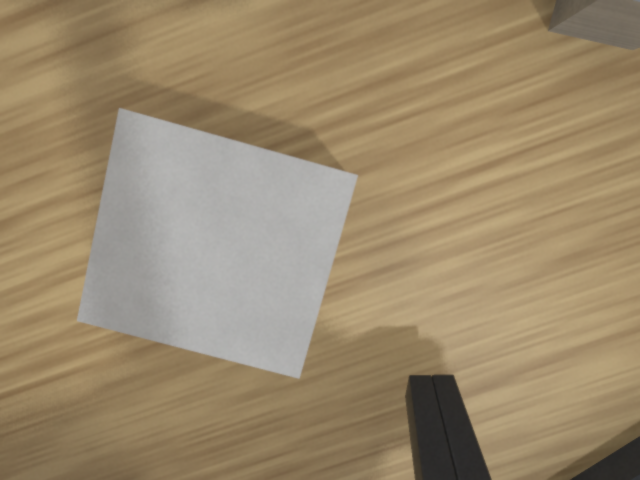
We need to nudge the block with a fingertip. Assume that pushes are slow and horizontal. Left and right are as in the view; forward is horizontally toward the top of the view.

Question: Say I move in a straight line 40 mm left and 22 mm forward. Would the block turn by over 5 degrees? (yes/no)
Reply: yes
